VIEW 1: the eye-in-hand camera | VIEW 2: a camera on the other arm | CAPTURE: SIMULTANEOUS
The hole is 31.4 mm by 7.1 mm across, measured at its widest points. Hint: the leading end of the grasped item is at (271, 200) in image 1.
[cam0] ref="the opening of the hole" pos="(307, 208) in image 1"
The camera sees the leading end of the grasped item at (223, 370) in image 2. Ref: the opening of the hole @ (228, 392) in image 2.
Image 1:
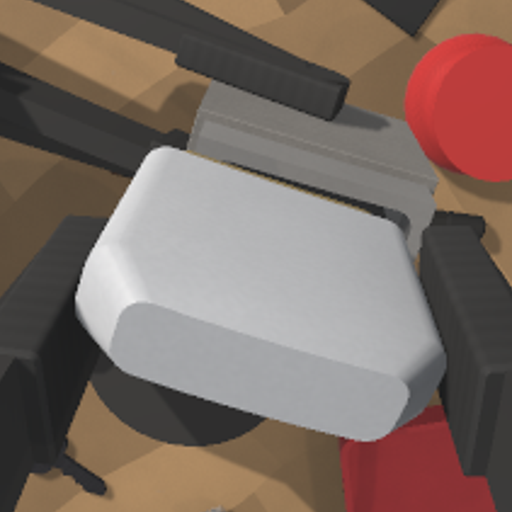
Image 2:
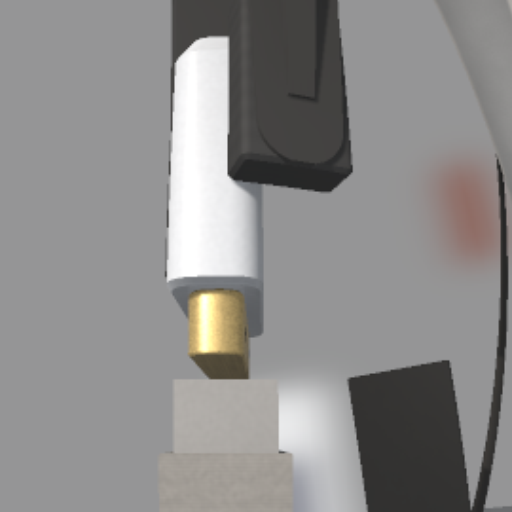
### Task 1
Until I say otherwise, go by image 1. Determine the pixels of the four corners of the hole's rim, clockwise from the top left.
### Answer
(210, 155), (416, 215), (400, 256), (197, 199)

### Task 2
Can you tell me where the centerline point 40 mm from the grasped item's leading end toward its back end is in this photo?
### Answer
(261, 355)

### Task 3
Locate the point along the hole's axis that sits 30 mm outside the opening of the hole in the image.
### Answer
(314, 310)

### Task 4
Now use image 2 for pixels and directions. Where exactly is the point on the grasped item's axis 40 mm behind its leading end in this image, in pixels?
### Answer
(224, 109)

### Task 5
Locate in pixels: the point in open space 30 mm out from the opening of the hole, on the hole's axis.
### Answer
(229, 197)

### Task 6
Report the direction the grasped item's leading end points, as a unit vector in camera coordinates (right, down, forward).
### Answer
[0.00, 1.00, -0.09]

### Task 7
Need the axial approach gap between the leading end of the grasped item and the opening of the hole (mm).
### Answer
3 mm

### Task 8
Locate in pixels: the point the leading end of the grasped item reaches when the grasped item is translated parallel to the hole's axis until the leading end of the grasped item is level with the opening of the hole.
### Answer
(223, 388)

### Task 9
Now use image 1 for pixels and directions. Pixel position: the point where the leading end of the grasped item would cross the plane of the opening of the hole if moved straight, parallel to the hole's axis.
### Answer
(271, 194)

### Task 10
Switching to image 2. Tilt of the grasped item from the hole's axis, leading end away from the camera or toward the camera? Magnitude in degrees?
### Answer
0.0°

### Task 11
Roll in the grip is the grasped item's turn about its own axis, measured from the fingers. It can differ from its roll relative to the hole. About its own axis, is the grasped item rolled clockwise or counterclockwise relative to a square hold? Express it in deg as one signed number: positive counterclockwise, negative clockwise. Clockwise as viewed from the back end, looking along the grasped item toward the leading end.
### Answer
-18.5

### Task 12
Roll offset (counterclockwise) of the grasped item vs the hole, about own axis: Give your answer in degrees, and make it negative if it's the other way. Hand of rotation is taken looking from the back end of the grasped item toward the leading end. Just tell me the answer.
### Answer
-2.3

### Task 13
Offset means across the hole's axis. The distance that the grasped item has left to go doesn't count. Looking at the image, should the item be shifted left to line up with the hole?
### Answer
No

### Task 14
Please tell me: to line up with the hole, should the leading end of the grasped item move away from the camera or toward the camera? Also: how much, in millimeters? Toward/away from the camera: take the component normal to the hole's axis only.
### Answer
Away, 6 mm

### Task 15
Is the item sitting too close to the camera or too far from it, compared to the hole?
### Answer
Too close
